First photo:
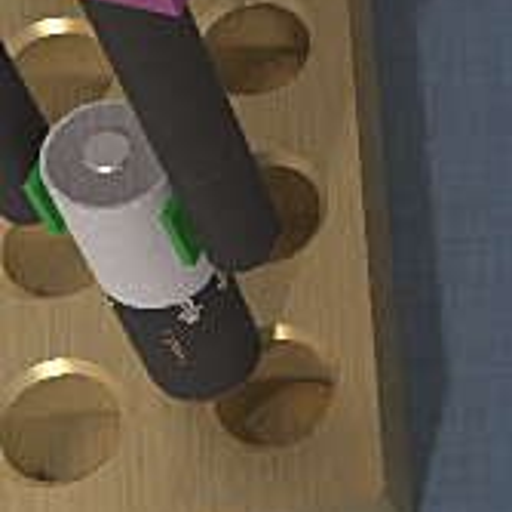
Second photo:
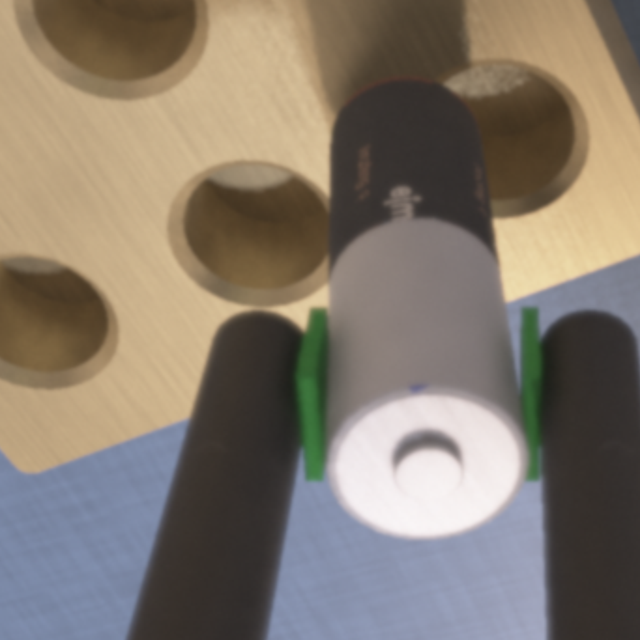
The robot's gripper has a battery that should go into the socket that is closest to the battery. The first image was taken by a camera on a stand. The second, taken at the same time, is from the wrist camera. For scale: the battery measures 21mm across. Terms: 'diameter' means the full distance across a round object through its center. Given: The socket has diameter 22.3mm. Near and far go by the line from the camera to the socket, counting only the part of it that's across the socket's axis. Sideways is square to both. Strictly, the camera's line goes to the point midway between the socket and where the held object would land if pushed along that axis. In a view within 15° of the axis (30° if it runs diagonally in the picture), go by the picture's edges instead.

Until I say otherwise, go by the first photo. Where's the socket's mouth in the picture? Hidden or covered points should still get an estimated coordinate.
(270, 387)
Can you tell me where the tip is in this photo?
(204, 352)
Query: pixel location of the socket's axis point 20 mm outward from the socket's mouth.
(239, 339)
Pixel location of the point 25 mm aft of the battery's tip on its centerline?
(173, 289)
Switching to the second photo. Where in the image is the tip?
(405, 142)
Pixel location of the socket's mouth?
(497, 141)
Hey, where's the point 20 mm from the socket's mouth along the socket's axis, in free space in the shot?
(496, 217)
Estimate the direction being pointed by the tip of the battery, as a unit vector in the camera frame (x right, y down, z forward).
[-0.08, -0.57, 0.82]
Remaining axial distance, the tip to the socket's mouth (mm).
4.2 mm
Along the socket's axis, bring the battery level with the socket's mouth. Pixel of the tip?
(407, 127)
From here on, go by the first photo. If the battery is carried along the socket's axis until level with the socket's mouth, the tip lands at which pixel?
(211, 362)
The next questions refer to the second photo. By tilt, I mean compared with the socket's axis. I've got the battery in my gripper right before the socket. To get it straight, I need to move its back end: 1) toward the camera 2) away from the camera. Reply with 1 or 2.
2
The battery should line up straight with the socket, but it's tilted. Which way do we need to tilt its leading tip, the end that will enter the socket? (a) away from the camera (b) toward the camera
b
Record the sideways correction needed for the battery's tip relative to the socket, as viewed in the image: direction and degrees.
Right, 5°
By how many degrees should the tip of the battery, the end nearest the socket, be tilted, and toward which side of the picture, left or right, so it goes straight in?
5° to the right
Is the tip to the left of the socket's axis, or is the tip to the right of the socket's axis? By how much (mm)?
12.9 mm left
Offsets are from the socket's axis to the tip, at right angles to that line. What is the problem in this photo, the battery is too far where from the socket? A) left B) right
A
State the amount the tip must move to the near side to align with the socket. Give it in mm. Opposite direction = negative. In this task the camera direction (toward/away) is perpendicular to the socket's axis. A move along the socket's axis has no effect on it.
-1.3
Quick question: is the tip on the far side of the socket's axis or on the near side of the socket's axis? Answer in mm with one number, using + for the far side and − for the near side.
-1.3
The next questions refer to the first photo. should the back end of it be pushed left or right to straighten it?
left
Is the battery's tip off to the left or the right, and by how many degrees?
The left, 4°
